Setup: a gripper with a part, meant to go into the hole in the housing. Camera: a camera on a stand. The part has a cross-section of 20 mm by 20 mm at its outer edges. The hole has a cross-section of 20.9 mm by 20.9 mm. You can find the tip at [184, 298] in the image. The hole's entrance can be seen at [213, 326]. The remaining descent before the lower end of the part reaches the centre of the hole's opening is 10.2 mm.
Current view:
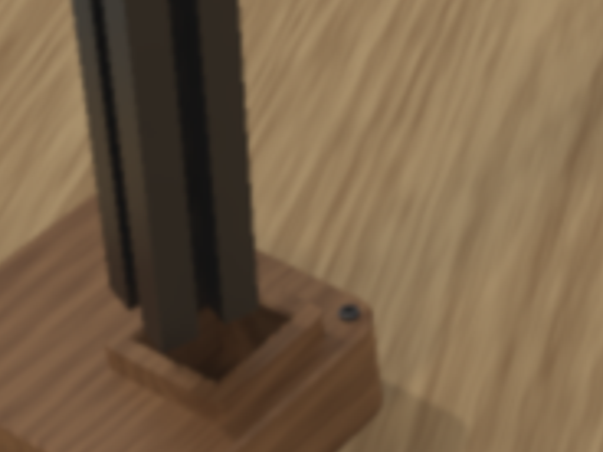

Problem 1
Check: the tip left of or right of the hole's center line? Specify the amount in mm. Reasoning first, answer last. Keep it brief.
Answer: Tip at [184, 298], hole at [213, 326]
Gap along the axis ≈ 10.2 mm
Pushed straight in, it lands at [192, 338]
Its miss has a component of 23.2 px left
Scale that way ≈ 5.42 px/mm
Offset = 23.2 / 5.42 = 4.3 mm
=> 4.3 mm left
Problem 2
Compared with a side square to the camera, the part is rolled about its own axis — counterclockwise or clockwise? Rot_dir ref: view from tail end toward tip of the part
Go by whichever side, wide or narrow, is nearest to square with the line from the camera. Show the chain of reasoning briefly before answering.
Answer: Across its tip, its midline runs from [135, 320] to [231, 276]
Square to the camera, that would run from [128, 304] to [238, 292]
So it's rolled about 26° counterclockwise
=> Counterclockwise
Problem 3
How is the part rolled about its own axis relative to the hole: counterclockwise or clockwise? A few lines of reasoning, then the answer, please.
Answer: Across its tip, its midline runs from [135, 320] to [231, 276]
Matched to the hole, that would run from [146, 329] to [221, 267]
So it's rolled about 18° clockwise
=> Clockwise
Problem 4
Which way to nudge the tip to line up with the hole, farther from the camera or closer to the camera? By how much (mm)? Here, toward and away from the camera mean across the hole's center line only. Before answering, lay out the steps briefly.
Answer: Tip at [184, 298], hole at [213, 326]
Gap along the axis ≈ 10.2 mm
Pushed straight in, it lands at [192, 338]
Its miss has a component of 7.3 px closer to the camera
Scale that way ≈ 3.57 px/mm
Offset = 7.3 / 3.57 = 2.0 mm
=> 2.0 mm farther
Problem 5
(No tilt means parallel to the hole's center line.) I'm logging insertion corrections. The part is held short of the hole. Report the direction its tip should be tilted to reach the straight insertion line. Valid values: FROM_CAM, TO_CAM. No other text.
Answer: TO_CAM
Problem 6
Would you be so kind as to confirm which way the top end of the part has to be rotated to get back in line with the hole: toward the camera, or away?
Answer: Away
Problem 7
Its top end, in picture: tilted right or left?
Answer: right
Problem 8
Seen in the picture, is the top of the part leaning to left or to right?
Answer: right
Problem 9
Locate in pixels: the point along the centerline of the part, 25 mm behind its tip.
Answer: [174, 199]
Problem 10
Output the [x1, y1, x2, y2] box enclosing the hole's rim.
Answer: [134, 275, 292, 380]
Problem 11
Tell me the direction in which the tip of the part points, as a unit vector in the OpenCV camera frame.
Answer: [-0.06, 0.73, 0.68]
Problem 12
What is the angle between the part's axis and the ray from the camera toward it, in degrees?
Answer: 44
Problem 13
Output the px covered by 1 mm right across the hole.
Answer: 5.4
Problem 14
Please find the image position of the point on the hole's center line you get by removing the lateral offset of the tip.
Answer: [206, 286]
